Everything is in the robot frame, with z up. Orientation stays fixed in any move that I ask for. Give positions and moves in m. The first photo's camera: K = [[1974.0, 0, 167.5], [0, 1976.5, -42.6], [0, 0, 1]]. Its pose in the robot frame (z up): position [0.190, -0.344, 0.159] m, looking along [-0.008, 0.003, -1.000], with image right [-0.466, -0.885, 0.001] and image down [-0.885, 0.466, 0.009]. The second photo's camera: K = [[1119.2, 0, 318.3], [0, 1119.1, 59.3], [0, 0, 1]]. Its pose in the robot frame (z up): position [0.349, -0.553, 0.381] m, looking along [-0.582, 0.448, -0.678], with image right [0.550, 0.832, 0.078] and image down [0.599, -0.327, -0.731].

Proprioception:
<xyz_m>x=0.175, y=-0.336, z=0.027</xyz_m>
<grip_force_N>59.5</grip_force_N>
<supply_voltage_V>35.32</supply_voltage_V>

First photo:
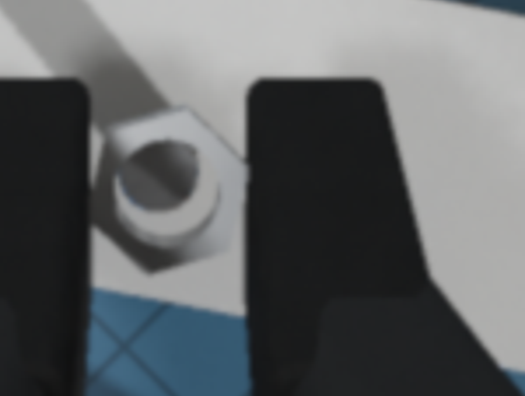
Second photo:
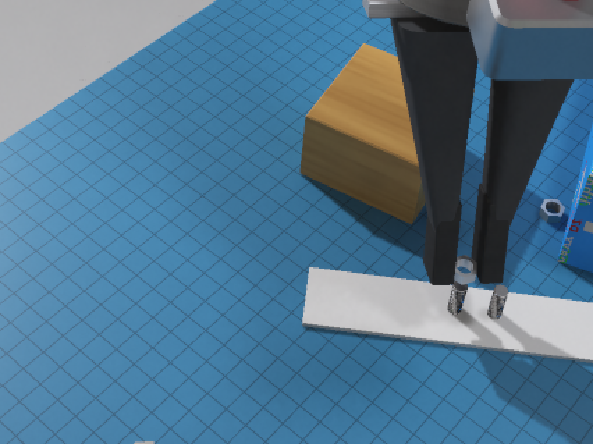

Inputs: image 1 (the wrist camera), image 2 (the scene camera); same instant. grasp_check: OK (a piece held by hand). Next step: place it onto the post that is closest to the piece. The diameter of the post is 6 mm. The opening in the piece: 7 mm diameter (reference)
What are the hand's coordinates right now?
x=0.175, y=-0.336, z=0.027
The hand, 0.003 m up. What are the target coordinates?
x=0.175, y=-0.336, z=0.030
